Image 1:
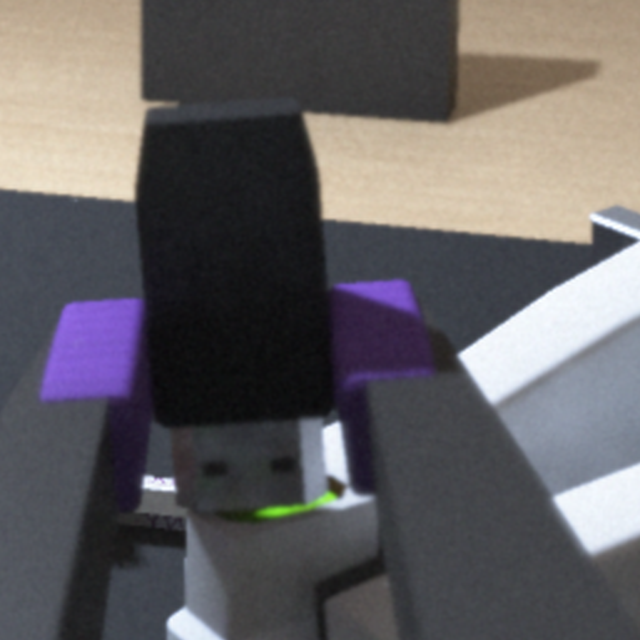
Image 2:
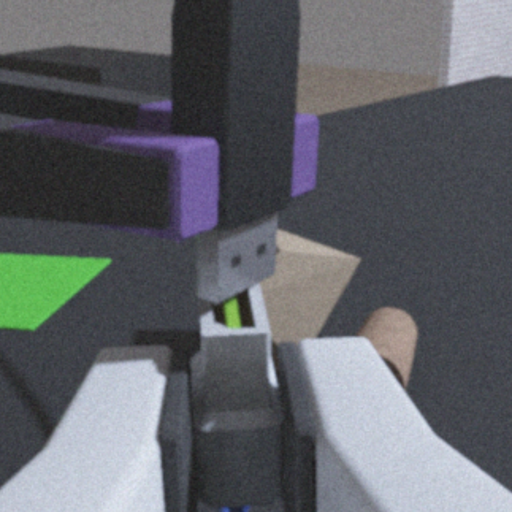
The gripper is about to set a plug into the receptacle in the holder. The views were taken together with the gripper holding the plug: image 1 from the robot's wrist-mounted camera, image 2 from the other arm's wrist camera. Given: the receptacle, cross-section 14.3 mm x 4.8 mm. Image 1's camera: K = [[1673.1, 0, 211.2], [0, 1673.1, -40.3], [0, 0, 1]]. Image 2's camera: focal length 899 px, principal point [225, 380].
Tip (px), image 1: [252, 500]
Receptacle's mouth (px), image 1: [284, 500]
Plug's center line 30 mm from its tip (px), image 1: [227, 185]
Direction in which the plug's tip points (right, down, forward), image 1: [0.08, 0.99, 0.14]
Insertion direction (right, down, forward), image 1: [-0.03, 0.99, 0.14]
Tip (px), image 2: [232, 286]
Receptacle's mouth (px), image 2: [231, 303]
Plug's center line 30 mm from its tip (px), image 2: [238, 25]
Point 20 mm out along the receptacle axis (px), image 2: [225, 136]
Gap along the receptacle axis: 1 mm
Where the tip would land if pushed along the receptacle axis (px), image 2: [232, 292]
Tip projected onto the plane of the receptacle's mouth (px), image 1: [251, 508]
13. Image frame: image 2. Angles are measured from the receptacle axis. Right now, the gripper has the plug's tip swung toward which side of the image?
Left
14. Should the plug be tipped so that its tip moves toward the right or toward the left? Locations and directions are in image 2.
Its tip should move toward the right.
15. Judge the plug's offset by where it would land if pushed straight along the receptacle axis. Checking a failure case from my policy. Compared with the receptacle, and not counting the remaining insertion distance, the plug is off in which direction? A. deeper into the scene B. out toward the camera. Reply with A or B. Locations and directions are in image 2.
A
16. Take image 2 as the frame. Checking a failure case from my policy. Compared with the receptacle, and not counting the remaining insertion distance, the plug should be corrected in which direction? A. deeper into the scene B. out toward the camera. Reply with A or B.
B
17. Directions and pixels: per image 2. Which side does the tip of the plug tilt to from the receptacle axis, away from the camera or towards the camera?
Towards
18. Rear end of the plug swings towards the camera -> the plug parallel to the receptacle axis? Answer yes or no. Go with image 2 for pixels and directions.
Yes
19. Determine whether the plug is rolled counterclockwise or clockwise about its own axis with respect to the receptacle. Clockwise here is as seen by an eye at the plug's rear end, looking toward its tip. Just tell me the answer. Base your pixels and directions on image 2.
Clockwise
